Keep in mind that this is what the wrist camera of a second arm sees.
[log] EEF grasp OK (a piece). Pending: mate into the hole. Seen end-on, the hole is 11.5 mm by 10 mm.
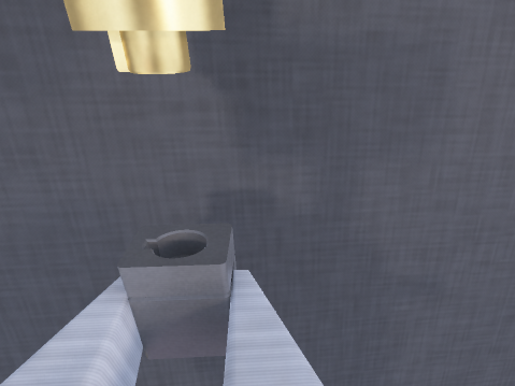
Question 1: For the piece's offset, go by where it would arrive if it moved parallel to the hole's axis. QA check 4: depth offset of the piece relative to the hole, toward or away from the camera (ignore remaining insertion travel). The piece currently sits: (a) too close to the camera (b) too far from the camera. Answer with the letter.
b

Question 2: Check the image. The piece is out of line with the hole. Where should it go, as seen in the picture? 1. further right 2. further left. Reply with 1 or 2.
2
